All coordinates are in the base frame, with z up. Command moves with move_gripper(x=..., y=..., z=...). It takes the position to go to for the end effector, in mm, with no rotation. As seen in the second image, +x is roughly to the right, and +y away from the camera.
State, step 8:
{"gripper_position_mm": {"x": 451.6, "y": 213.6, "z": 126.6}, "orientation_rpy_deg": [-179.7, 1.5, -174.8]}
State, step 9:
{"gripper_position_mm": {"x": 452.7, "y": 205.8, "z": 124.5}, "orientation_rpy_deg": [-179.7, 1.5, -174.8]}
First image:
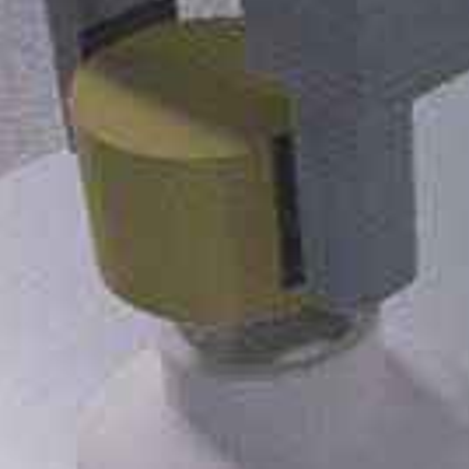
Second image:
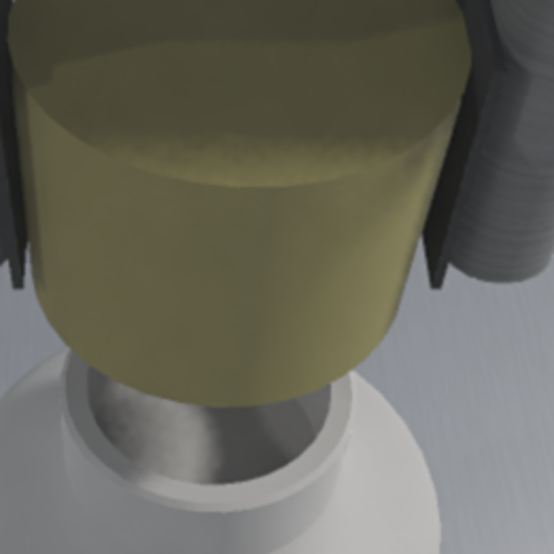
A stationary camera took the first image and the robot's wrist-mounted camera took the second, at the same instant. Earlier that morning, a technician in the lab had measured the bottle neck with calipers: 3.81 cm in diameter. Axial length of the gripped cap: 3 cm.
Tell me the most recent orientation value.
[-179.7, 1.5, -174.8]

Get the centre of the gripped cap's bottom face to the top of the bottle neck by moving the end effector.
move_gripper(x=453.1, y=200.3, z=109.1)

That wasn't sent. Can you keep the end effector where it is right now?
move_gripper(x=452.7, y=205.8, z=124.5)
